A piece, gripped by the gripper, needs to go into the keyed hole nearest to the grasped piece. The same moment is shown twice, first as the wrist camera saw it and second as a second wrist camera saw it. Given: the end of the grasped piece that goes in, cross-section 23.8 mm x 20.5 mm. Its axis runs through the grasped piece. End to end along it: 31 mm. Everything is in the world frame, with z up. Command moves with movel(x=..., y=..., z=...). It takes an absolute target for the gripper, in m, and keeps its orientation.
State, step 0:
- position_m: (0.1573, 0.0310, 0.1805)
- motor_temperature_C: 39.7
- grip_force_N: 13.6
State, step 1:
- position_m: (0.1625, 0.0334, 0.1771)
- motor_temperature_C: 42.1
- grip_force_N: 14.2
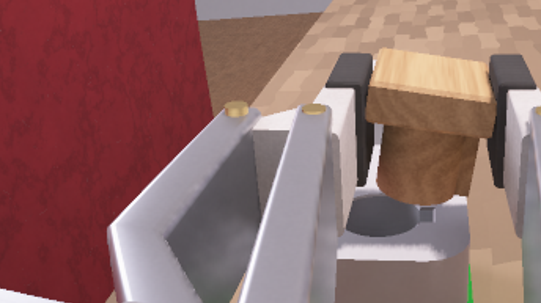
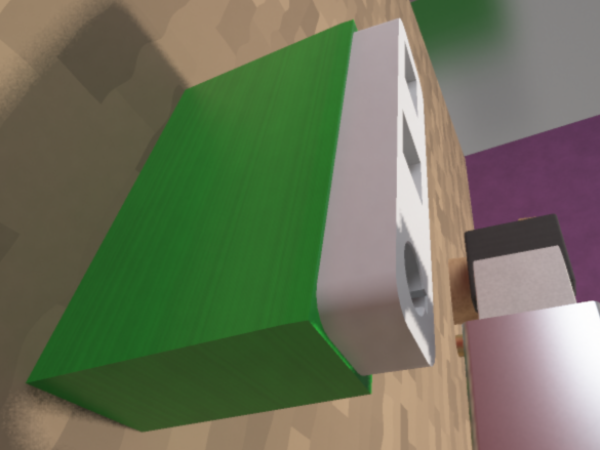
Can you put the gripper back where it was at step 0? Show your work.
Now at (0.1625, 0.0334, 0.1771)
Move by (-0.0052, -0.0024, 0.0034)
x: 0.1625 - 0.0052 = 0.1573
y: 0.0334 - 0.0024 = 0.0310
z: 0.1771 + 0.0034 = 0.1805
So: movel(x=0.1573, y=0.0310, z=0.1805)
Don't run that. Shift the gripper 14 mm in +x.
movel(x=0.1765, y=0.0334, z=0.1771)
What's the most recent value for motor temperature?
42.1 C
